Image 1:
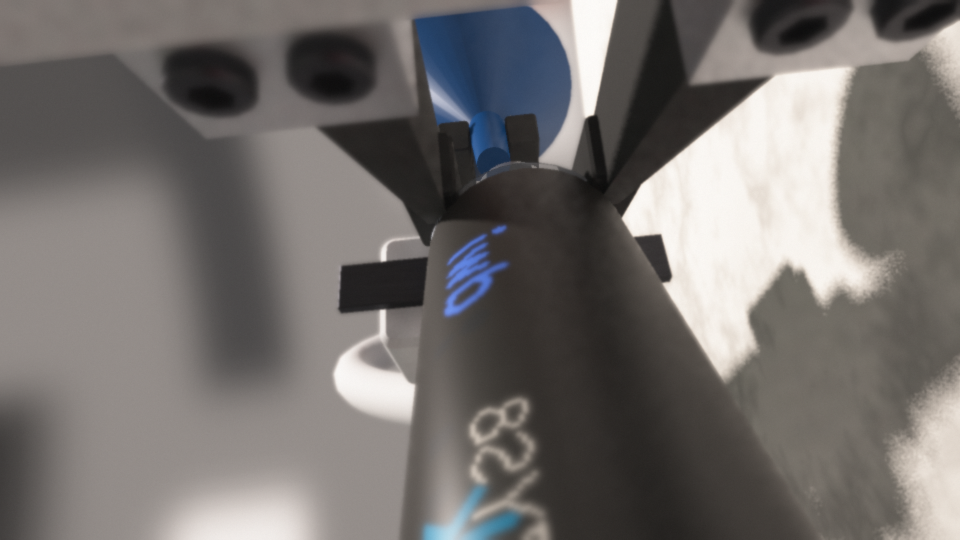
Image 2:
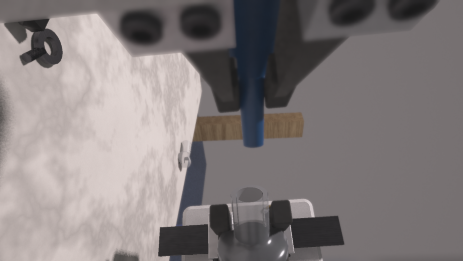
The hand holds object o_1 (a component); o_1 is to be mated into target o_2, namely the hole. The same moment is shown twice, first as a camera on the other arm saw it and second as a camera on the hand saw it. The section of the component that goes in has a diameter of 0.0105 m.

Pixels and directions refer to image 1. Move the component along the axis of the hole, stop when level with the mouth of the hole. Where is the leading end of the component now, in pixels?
(499, 198)
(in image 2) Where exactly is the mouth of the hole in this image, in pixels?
(249, 194)
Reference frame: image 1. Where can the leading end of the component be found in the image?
(493, 163)
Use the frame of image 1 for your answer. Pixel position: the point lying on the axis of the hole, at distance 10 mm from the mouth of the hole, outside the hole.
(510, 182)
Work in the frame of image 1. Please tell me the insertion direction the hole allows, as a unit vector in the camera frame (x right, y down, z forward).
[0.03, 0.48, -0.88]
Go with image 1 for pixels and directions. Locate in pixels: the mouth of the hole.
(513, 198)
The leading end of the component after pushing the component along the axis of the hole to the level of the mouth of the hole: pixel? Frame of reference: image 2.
(256, 193)
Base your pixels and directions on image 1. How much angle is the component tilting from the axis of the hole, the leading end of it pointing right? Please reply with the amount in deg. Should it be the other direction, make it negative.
1
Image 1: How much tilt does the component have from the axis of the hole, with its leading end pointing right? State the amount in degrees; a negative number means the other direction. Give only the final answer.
1
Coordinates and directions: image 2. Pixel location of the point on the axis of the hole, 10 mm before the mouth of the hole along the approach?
(248, 174)
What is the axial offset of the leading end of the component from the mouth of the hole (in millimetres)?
23
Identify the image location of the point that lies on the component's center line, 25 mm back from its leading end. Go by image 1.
(487, 131)
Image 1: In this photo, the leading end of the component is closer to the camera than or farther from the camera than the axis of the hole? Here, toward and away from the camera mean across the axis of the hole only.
Closer
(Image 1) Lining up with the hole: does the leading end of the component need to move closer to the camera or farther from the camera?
Farther
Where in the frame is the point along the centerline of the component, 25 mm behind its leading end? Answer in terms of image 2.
(251, 83)
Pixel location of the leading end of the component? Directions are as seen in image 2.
(253, 144)
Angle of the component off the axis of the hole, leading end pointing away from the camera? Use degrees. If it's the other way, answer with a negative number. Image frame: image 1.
3
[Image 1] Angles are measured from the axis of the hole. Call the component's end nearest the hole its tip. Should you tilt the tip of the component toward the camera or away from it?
toward
